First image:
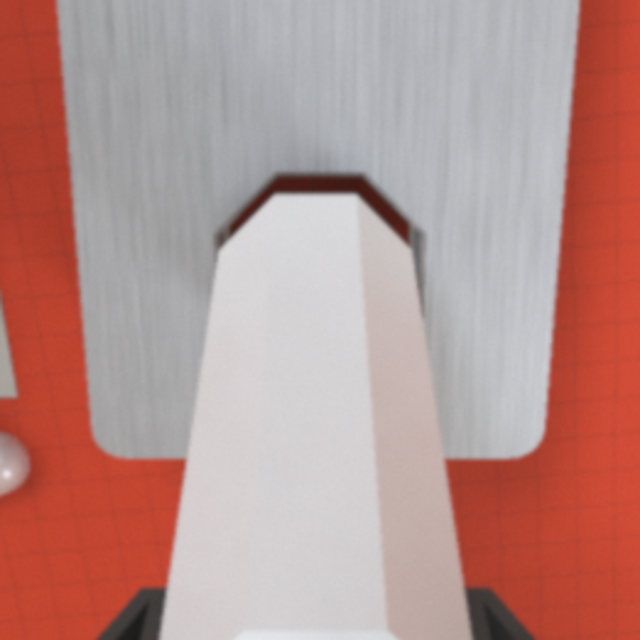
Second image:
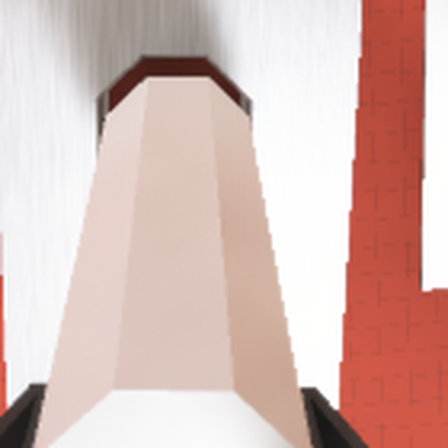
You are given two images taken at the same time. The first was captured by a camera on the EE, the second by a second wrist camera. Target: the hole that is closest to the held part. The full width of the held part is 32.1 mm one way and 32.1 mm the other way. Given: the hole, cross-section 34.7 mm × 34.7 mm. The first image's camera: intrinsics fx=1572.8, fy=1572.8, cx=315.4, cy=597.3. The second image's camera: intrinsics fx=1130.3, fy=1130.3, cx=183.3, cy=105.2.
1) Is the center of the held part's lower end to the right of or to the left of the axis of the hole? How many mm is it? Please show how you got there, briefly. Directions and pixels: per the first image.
Tip at (315, 288), hole at (320, 276)
Gap along the axis ≈ 8.0 mm
Pushed straight in, it lands at (315, 272)
Its miss has a component of 4.7 px to the left
Scale that way ≈ 5.75 px/mm
Offset = 4.7 / 5.75 = 0.8 mm
Answer: 0.8 mm left
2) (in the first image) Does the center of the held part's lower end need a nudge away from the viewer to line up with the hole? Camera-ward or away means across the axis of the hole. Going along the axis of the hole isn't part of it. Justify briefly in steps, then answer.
The first image: tip at (315, 288), hole at (320, 276)
The second image: tip at (177, 145), hole at (174, 130)
Let g be the gap along the axis, d the offset away from the first image's camera, and s the offset to the right in the first image
s ≈ -0.8 mm
In the first image it looks 2.0 mm out along the axis: 0.33 g + 0.94 d = 2.0
In the second image it looks 3.2 mm out along the axis: 0.32 g - 0.95 d + 0.01 s = 3.2
Solving: g = 8.0 mm, d = -0.7 mm
Answer: yes
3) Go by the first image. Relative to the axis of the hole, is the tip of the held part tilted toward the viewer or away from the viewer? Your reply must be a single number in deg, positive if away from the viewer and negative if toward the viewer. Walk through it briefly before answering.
If it were straight, the held part would be seen about 20° from end-on
It's seen about 21° from end-on
Its back end leans 21 - 20 = 1° away from the viewer, so its tip points toward the viewer
Answer: -1
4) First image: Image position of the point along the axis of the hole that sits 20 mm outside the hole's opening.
(320, 318)
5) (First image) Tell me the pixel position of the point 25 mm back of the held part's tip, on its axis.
(315, 346)
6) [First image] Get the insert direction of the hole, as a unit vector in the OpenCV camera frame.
[0.00, -0.52, 0.86]
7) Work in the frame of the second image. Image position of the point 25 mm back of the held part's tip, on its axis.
(176, 184)
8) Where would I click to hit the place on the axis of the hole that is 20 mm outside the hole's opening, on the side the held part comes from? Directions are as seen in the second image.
(173, 160)
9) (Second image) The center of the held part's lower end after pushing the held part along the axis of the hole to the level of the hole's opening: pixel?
(177, 133)
